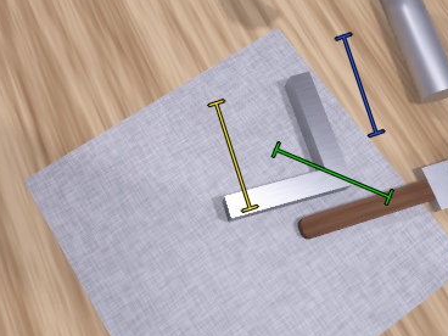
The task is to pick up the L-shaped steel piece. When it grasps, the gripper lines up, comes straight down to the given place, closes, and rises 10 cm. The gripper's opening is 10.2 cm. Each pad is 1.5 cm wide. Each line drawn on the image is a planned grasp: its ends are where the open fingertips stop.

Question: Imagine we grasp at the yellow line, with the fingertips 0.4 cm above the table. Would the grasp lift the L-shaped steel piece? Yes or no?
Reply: No
